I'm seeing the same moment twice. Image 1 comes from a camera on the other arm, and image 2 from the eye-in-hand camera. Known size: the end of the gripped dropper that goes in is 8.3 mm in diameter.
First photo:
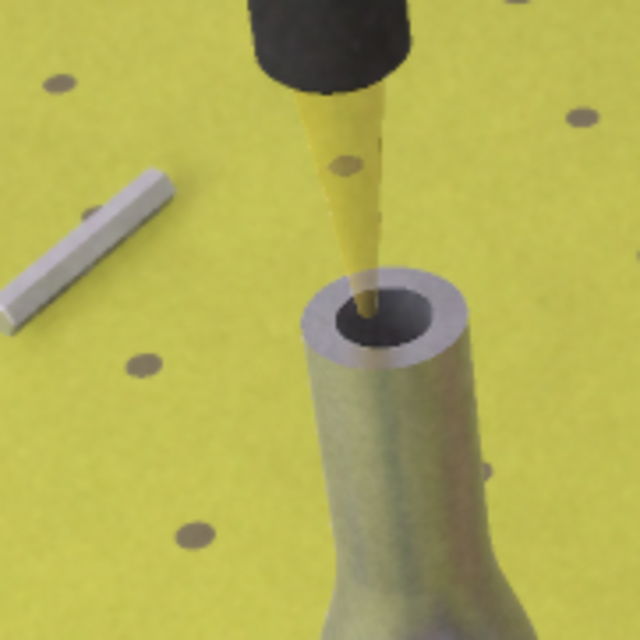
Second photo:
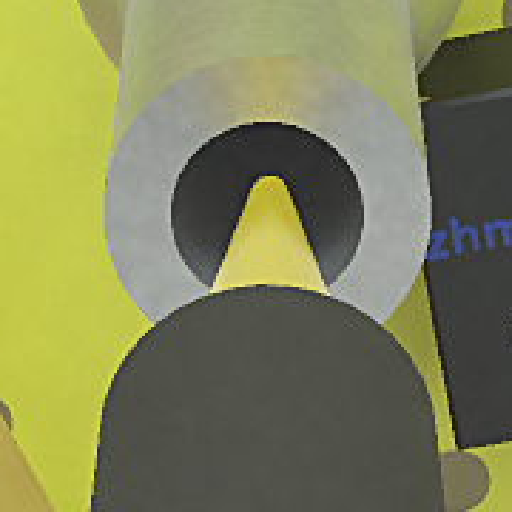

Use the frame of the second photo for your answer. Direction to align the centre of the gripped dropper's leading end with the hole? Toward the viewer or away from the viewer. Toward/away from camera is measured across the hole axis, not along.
away
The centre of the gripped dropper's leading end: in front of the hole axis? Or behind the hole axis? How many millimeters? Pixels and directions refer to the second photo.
in front, 1.4 mm
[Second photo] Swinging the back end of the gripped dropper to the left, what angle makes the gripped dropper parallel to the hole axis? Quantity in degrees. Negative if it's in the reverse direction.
0
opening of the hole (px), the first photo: (384, 317)
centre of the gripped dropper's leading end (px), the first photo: (368, 312)
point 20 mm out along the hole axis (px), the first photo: (361, 131)
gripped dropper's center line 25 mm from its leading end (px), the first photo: (337, 74)
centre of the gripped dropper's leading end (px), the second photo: (269, 193)
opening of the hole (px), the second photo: (267, 215)
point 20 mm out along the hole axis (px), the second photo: (265, 389)
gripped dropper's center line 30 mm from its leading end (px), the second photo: (268, 470)
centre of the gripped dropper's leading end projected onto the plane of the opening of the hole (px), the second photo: (269, 186)
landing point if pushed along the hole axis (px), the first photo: (369, 321)
